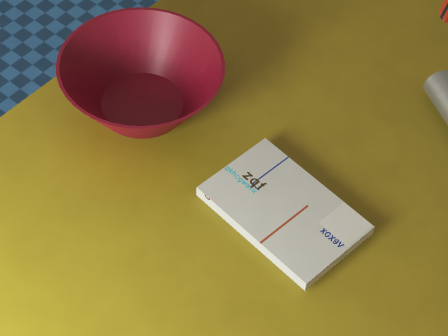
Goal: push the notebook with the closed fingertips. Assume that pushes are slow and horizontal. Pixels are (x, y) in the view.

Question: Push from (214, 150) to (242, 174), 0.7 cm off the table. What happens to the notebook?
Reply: It slides along with almost no turn.
